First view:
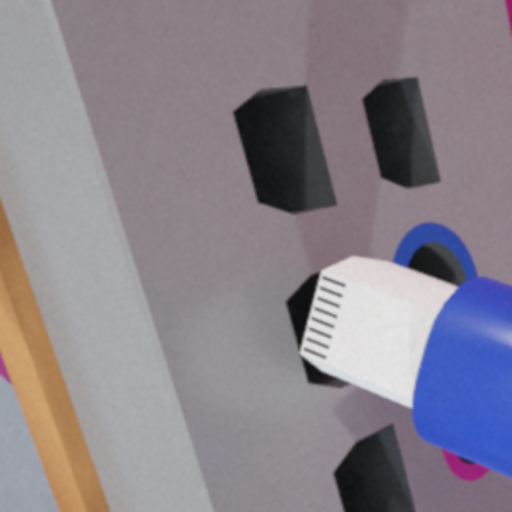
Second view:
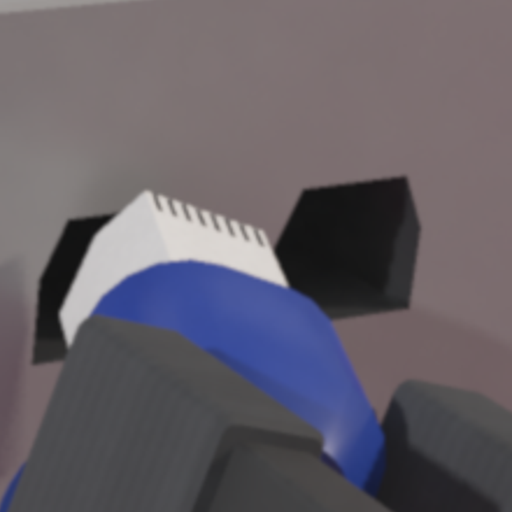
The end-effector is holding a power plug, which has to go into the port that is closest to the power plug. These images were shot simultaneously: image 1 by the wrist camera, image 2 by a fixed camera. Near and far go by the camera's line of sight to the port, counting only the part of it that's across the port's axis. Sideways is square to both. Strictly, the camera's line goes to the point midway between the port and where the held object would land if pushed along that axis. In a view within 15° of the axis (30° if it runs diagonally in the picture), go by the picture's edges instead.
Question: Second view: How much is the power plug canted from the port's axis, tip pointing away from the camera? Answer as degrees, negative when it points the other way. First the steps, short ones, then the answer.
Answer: Tip at (172, 276)
10 mm back along its center line: (191, 326)
If it were straight, that would be at (238, 320)
The difference has a component of 28.7 px closer to the camera
At about 9.74 px/mm, that's 28.7 / 9.74 = 2.9 mm
Its tail end leans asin(2.9 / 10) = 17° that way, so its tip points farther from the camera
Answer: 17

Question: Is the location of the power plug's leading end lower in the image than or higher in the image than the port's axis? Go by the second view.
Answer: Higher

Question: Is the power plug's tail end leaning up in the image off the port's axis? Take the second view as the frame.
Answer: No

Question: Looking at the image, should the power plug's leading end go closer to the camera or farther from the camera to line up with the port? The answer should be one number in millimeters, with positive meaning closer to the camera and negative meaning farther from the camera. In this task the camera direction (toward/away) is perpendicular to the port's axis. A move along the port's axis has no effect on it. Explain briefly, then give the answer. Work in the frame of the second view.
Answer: The second view: tip at (172, 276), port at (117, 283)
The first view: tip at (342, 313), port at (332, 329)
Let g be the gap along the axis, d the offset away from the second view's camera, and s the offset downward in the second view
s ≈ -3.1 mm
In the second view it looks 3.3 mm out along the axis: 0.62 g + 0.79 d + 0.01 s = 3.3
In the first view it looks -1.9 mm across the axis (down is positive): -0.92 d + 0.4 s = -1.9
Solving: g = 4.5 mm, d = 0.7 mm
Answer: 0.7

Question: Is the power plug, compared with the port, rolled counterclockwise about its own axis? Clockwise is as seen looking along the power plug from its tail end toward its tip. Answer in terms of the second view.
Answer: No

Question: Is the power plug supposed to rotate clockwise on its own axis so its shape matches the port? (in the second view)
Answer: No
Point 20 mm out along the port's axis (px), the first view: (453, 321)
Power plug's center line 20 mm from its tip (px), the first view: (475, 366)
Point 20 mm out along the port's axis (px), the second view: (247, 374)
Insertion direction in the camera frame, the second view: [-0.39, -0.41, 0.82]
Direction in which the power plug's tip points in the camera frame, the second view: [-0.01, -0.46, 0.89]
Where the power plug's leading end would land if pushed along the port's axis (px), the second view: (144, 257)
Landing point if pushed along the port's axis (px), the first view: (316, 316)
